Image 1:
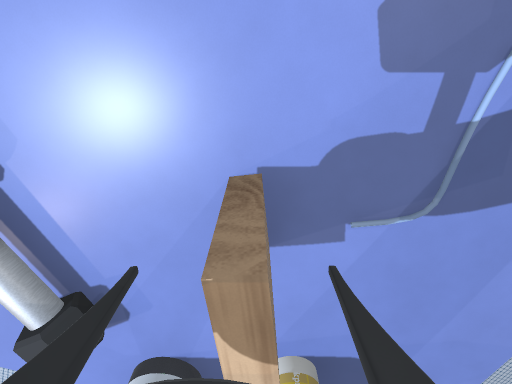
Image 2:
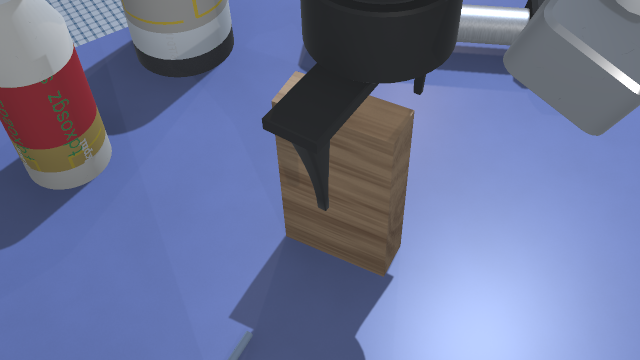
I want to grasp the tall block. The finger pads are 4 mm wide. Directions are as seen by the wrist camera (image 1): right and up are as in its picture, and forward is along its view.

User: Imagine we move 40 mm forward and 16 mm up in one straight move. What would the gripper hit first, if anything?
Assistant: The tall block
